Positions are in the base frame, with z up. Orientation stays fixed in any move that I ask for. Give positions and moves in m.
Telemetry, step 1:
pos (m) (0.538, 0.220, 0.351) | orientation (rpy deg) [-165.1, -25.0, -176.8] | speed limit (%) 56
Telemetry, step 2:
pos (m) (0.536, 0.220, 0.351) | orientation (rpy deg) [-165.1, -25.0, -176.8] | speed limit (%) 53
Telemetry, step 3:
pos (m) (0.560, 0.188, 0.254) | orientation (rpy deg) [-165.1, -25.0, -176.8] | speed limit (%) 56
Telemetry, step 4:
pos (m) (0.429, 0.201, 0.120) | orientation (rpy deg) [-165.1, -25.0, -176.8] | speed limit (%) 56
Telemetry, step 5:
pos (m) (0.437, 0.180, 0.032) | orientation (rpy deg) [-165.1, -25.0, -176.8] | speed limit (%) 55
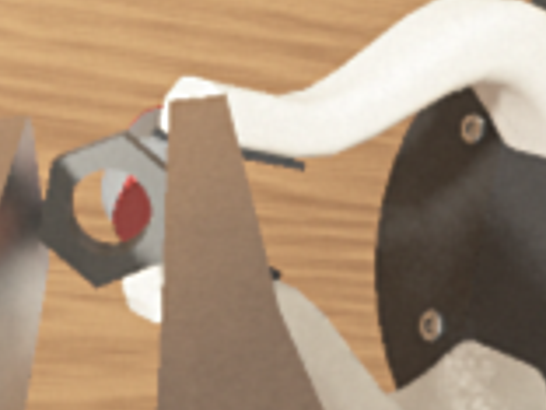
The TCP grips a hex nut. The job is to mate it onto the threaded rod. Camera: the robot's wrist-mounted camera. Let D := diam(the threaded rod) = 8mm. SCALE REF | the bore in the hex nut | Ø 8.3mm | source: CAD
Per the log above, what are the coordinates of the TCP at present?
(0.437, 0.180, 0.032)

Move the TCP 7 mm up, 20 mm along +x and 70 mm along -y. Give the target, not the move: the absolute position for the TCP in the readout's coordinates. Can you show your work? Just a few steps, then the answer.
Now at (0.437, 0.180, 0.032)
Move by (0.020, -0.070, 0.007)
x: 0.437 + 0.020 = 0.457
y: 0.180 - 0.070 = 0.110
z: 0.032 + 0.007 = 0.039
Final answer: (0.457, 0.110, 0.039)

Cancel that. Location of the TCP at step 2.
(0.536, 0.220, 0.351)
